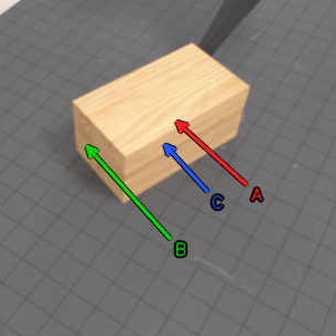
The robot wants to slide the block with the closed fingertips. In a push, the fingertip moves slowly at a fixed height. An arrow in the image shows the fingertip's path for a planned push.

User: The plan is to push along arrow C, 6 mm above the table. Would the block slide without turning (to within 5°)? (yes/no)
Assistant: yes
